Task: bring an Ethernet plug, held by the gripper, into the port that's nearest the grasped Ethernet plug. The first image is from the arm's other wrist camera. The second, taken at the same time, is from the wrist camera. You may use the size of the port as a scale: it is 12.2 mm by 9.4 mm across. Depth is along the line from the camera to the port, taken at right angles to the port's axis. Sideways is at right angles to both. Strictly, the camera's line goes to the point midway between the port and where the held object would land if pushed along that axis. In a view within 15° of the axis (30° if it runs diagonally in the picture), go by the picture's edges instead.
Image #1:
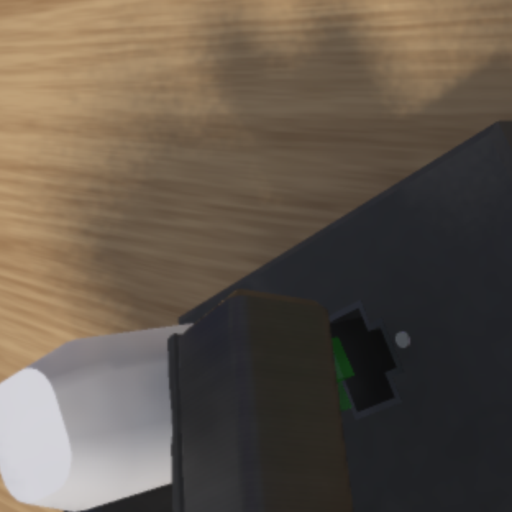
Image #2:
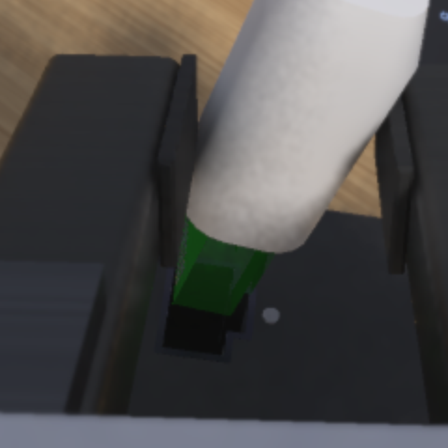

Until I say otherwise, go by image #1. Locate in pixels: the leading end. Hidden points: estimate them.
(314, 371)
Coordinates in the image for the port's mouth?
(358, 360)
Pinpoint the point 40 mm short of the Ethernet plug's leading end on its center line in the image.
(89, 421)
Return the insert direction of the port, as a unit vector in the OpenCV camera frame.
[0.79, -0.02, 0.61]
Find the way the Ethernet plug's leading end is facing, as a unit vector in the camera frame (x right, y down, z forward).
[0.68, 0.07, 0.73]
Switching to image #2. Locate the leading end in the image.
(205, 266)
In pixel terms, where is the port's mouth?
(199, 306)
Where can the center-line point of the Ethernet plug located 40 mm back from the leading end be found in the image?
(335, 27)
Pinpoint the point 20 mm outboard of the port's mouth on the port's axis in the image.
(218, 203)
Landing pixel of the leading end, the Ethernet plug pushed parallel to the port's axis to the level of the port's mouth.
(197, 306)
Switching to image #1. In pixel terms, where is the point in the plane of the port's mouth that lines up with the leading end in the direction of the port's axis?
(357, 360)
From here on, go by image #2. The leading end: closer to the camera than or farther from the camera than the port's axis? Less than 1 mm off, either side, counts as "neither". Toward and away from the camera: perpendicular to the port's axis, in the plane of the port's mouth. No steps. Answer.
neither
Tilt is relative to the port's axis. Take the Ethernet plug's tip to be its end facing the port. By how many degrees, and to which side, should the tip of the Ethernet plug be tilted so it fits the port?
11° to the right
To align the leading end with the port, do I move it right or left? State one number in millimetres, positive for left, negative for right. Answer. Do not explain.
0
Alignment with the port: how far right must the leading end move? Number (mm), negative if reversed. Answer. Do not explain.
0
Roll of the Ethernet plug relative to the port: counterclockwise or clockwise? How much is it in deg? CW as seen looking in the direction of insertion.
counterclockwise, 2 degrees
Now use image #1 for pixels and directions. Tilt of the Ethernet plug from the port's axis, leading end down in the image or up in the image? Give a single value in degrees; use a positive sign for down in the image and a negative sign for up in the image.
1
